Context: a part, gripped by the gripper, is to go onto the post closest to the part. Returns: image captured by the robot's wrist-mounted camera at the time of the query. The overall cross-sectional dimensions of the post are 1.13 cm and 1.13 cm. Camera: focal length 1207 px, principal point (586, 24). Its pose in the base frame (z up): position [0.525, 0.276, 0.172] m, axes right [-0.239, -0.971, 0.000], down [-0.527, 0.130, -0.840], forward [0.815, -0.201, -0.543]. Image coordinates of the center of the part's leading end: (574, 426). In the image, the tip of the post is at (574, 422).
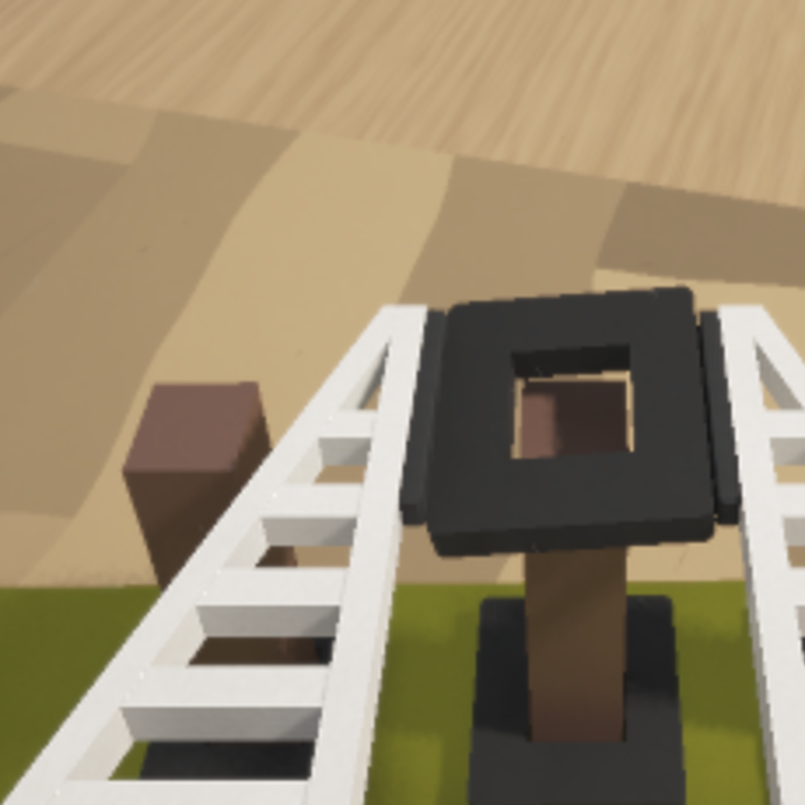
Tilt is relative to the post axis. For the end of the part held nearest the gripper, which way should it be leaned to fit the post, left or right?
right
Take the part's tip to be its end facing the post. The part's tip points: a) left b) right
b
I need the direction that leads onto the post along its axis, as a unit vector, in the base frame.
[0.00, 0.00, -1.00]
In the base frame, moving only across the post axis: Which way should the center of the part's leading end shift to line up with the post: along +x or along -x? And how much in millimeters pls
3 mm +x
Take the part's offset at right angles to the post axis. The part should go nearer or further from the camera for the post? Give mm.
Further, 3 mm.
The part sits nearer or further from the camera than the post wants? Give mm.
Nearer, 3 mm.
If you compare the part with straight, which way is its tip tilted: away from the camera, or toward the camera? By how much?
Away from the camera, 5 degrees
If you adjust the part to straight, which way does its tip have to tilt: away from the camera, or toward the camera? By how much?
Toward the camera, 5 degrees
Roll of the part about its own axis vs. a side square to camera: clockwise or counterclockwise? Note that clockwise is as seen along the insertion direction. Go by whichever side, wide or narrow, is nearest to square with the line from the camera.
clockwise
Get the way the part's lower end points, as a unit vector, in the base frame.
[0.06, -0.13, -0.99]
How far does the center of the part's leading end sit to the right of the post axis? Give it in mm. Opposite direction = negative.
0
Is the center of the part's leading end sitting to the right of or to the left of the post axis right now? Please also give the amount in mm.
0 mm
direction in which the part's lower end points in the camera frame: [0.11, 0.79, 0.61]
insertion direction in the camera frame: [0.00, 0.84, 0.54]
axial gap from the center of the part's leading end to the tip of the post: 3 mm
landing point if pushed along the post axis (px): (574, 449)
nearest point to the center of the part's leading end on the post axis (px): (574, 400)
